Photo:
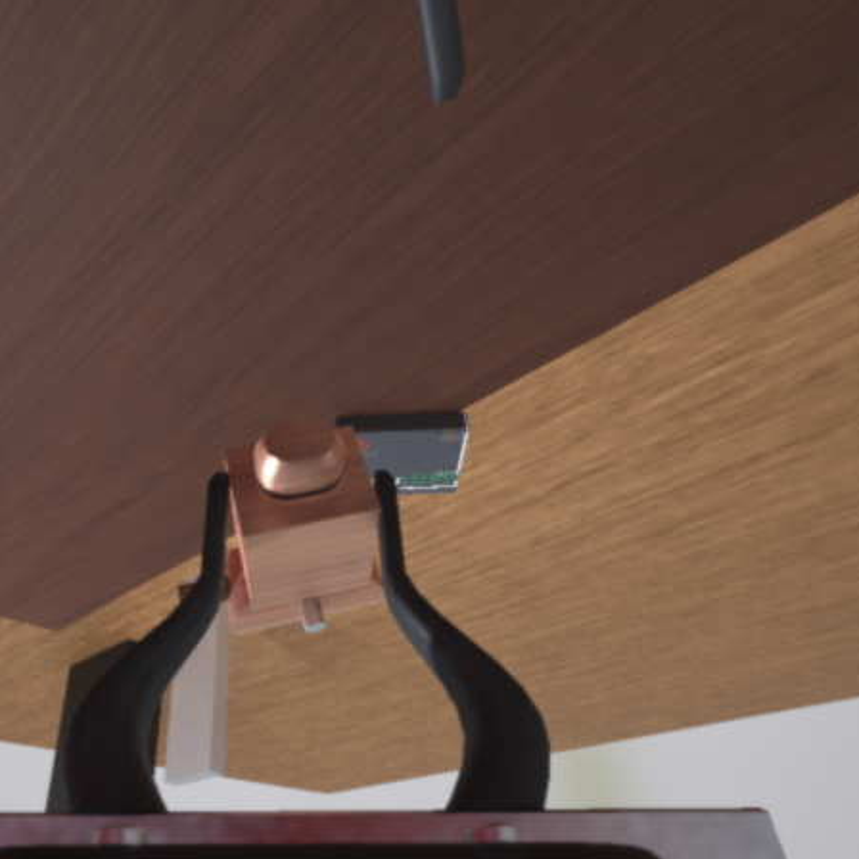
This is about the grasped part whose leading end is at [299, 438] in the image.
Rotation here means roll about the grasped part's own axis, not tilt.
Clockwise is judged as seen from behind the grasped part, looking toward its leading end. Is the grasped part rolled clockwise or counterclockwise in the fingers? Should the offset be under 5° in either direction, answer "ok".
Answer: Clockwise
